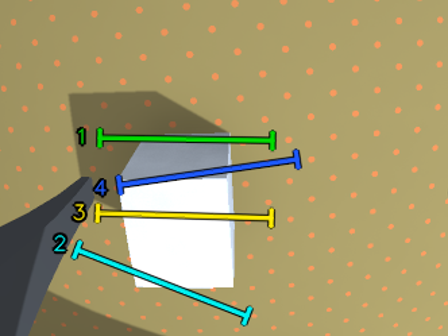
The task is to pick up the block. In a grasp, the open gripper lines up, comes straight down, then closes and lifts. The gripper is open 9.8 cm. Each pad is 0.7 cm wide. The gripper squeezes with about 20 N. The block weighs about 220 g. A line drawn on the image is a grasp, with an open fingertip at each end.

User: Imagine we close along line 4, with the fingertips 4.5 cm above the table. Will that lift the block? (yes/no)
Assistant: yes
